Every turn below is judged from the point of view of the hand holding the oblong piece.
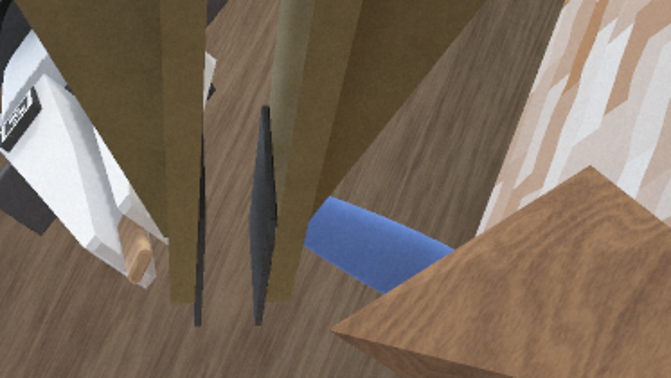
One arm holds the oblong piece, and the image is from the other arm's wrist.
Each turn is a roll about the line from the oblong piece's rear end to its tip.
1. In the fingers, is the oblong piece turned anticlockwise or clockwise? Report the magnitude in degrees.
clockwise, 14°

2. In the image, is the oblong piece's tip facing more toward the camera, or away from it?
toward
